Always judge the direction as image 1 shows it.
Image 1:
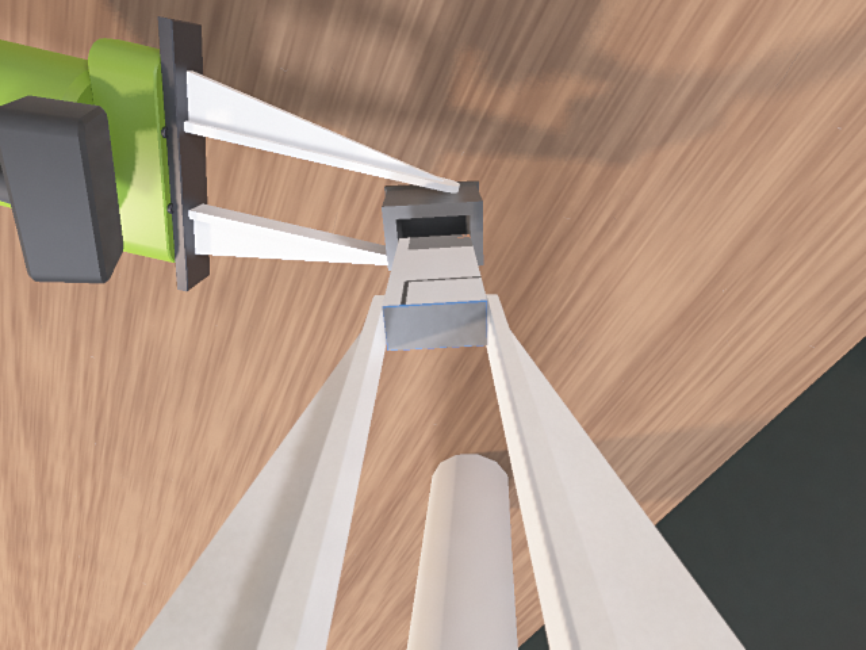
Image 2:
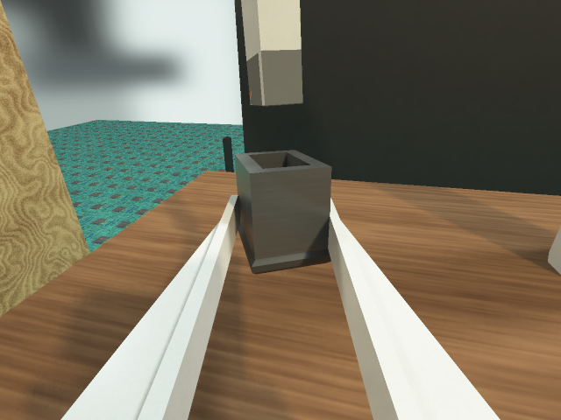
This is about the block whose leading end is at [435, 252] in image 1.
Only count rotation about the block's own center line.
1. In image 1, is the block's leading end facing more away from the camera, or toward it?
away
